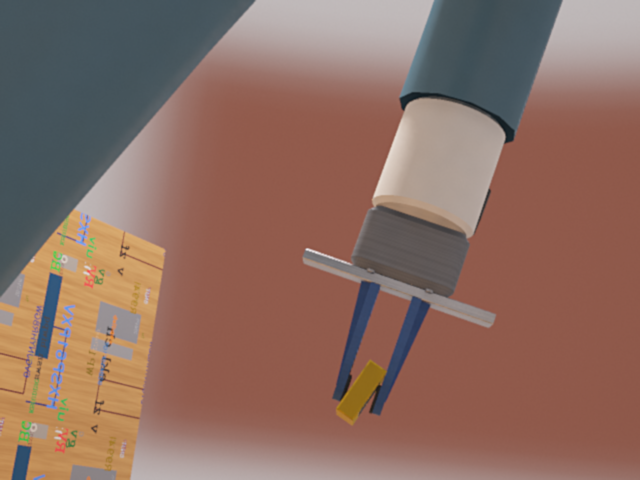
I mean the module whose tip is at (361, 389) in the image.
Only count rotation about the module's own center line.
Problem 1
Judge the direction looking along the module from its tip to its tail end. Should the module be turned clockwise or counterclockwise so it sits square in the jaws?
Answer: counterclockwise
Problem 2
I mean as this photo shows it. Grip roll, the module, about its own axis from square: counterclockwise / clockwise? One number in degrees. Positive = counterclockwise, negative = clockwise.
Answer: -15
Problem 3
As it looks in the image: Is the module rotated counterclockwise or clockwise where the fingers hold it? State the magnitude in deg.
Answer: 15° clockwise
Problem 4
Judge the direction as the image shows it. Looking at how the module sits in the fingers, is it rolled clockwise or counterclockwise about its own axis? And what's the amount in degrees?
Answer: 15° clockwise
